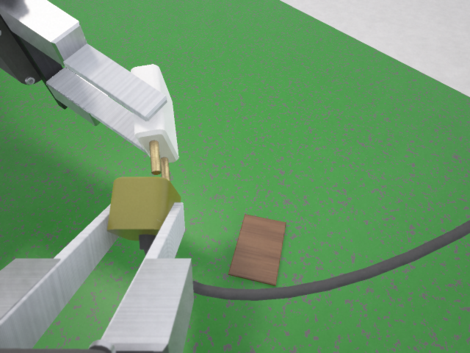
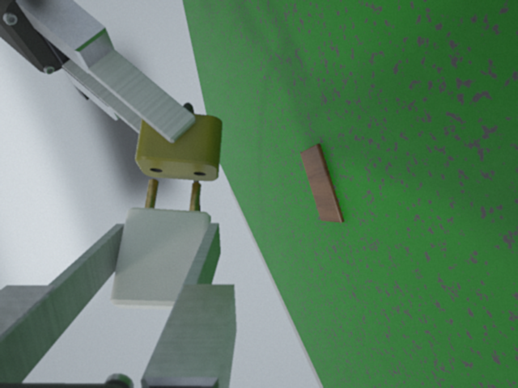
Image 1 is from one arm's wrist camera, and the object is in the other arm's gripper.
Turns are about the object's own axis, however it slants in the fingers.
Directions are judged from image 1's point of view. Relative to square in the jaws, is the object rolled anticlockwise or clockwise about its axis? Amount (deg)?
10° anticlockwise
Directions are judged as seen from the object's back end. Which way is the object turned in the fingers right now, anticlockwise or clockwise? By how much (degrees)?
10° clockwise
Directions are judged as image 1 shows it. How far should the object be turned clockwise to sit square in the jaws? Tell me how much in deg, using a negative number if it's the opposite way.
10
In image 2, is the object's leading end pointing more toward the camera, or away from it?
away
